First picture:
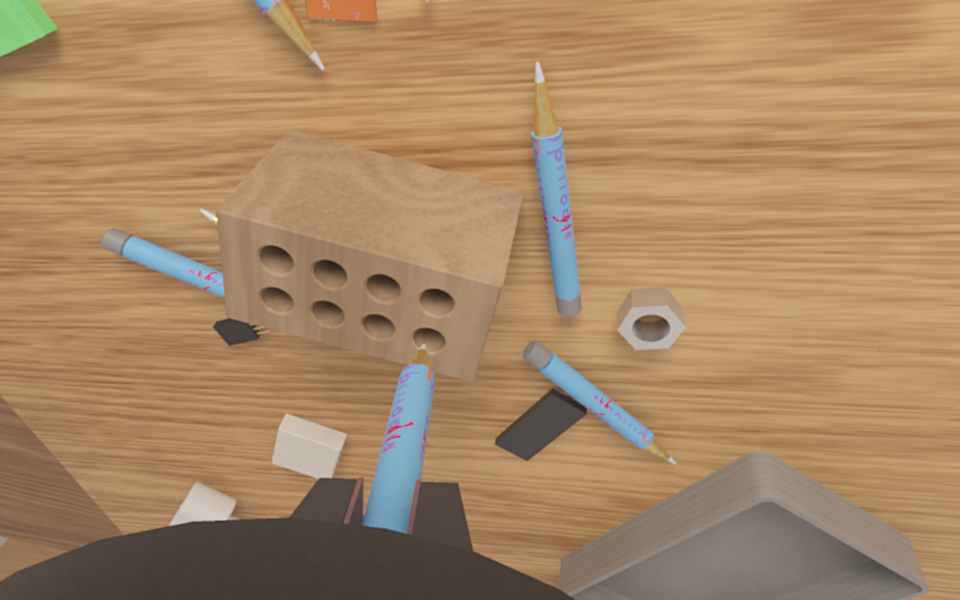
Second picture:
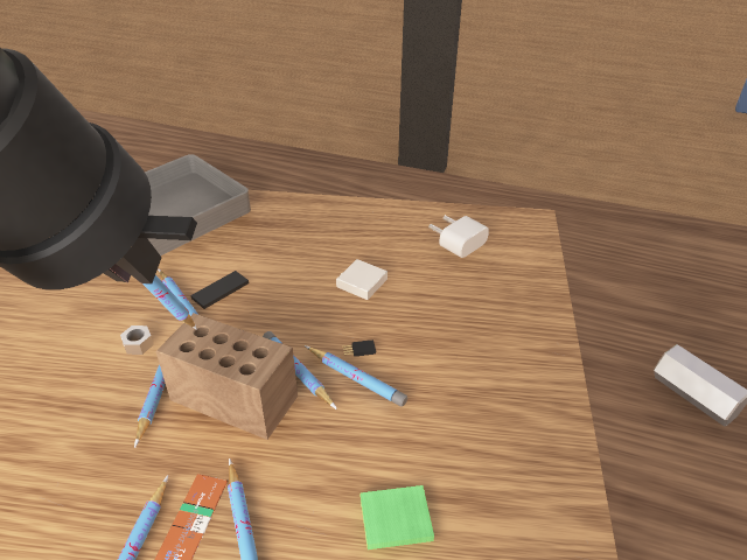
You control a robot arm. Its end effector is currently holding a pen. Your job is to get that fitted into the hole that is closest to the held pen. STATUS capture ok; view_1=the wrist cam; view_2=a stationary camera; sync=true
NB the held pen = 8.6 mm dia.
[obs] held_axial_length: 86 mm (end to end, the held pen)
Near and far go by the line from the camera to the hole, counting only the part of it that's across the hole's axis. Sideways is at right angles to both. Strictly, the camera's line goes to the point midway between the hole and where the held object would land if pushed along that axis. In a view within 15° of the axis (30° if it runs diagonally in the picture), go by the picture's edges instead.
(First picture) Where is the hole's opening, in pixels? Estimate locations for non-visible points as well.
x=428, y=341
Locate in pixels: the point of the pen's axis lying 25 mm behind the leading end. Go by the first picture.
x=415, y=390
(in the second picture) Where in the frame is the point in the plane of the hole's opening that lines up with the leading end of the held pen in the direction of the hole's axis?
x=198, y=335
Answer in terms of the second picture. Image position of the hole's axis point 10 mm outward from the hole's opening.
x=199, y=319
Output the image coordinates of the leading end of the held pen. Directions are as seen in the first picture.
x=424, y=345
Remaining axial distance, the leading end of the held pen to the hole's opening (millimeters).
6 mm
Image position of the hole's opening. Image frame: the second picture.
x=201, y=331
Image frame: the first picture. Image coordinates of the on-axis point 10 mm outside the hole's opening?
x=420, y=366
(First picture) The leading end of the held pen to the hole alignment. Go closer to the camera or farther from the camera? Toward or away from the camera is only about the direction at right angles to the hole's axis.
farther
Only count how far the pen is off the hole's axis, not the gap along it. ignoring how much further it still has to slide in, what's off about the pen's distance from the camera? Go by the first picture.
it's too close
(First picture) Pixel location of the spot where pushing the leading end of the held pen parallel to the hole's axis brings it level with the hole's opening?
x=429, y=330
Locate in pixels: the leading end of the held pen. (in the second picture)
x=196, y=329
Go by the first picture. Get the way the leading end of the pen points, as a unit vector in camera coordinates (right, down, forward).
[-0.01, -0.35, 0.94]
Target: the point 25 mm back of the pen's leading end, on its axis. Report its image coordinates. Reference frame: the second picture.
x=178, y=309
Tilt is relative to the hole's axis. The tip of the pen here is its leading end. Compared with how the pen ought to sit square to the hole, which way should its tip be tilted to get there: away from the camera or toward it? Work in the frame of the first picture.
Toward it
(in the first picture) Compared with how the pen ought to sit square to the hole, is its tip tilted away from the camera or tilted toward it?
Away from the camera
